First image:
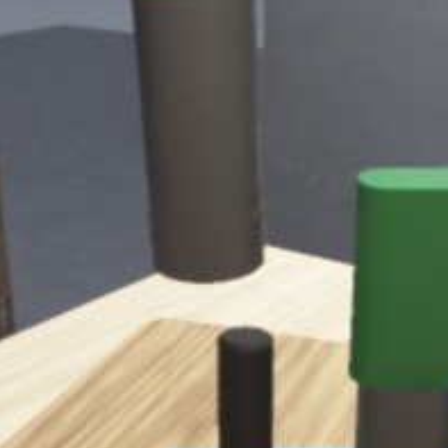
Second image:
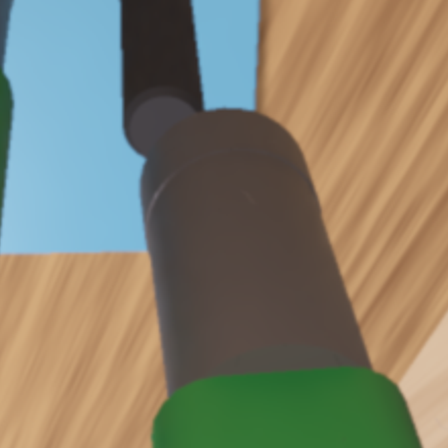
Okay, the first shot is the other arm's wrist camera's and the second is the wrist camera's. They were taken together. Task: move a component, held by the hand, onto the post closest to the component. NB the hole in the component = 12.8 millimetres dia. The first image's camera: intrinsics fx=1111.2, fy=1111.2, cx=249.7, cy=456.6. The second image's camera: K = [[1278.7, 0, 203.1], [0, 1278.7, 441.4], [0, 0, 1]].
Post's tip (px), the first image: (245, 334)
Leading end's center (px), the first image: (209, 262)
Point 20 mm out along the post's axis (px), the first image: (245, 239)
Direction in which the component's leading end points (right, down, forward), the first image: [0.04, 0.85, 0.53]
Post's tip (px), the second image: (164, 128)
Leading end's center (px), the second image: (223, 185)
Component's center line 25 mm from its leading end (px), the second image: (247, 289)
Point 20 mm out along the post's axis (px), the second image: (170, 206)
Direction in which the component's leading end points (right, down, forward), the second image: [-0.10, -0.64, 0.76]
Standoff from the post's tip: 15.7 mm
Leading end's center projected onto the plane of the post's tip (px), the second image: (216, 125)
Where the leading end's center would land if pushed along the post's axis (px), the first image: (210, 336)

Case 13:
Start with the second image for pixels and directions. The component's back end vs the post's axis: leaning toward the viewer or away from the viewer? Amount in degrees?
3° toward

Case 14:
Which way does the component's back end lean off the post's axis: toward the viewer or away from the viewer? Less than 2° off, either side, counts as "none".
Toward

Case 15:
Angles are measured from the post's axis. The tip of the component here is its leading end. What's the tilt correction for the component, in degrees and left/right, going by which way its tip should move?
3° right

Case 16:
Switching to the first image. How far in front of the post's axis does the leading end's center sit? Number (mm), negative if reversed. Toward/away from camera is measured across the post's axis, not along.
0.5
